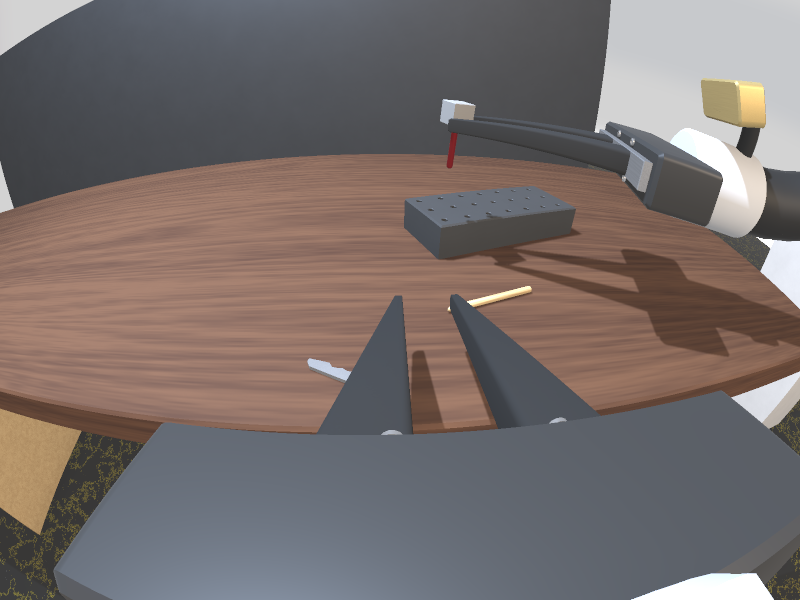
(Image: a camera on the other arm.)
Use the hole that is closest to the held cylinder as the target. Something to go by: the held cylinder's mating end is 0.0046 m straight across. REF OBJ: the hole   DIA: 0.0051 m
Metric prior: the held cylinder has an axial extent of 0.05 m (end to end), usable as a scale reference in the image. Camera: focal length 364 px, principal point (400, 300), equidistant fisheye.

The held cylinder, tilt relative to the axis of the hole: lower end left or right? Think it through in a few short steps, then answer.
Lower end at (449, 168)
50 mm back along its center line: (459, 102)
If it were straight, that would be at (454, 101)
The difference has a component of 5.1 px right
At about 1.46 px/mm, that's 5.1 / 1.46 = 3.5 mm
Its top leans asin(3.5 / 50) = 4° that way, so its lower end points left
Final answer: Left
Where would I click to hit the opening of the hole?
(444, 219)
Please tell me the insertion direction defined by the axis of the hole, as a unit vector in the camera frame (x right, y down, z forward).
[-0.03, 0.80, 0.59]
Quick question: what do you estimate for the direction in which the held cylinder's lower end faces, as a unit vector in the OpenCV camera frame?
[-0.09, 0.78, 0.61]
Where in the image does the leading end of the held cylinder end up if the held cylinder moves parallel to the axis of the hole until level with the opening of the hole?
(444, 220)
